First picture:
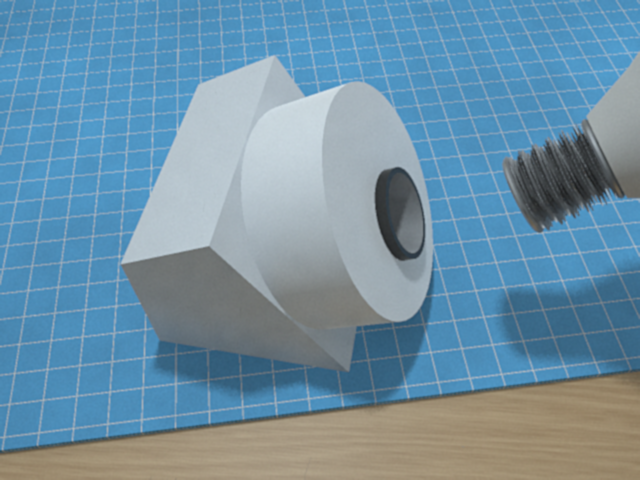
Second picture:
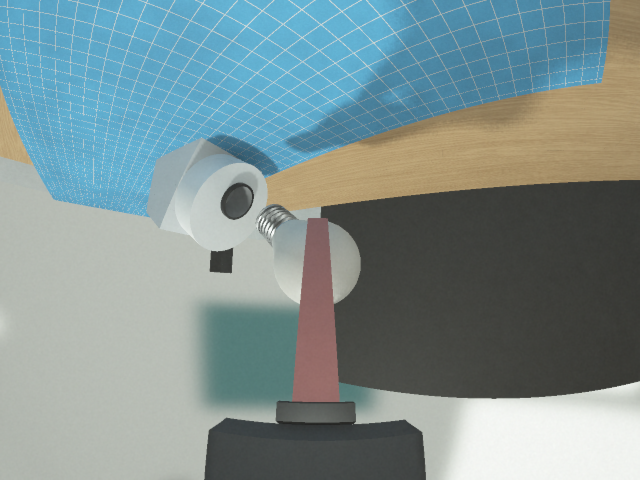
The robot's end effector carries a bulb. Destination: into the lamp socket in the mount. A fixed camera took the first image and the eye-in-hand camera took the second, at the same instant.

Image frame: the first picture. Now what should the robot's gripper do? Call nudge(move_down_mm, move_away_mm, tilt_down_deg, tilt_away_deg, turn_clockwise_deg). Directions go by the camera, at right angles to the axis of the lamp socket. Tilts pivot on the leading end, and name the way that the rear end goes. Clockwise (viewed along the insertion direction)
nudge(-1.9, -1.0, 14, -4, 0)
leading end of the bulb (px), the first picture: (520, 196)
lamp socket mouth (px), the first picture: (406, 212)
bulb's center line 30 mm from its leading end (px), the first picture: (621, 150)
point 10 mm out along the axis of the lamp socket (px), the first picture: (435, 207)
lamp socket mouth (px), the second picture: (239, 202)
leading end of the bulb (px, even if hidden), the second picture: (270, 219)
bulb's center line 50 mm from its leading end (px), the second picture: (310, 257)
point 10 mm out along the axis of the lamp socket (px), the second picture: (246, 207)
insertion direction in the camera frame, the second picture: [-0.77, -0.46, 0.44]
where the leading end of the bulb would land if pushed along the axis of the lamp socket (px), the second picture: (240, 200)
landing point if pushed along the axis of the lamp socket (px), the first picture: (409, 218)

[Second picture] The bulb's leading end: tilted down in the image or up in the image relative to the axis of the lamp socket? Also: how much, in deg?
up, 8 degrees

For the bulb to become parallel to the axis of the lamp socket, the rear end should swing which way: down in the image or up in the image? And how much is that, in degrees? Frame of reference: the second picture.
up, 8 degrees

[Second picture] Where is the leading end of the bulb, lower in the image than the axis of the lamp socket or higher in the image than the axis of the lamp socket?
higher

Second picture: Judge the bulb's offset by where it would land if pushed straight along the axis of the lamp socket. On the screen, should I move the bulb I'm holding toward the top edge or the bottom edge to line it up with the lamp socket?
bottom
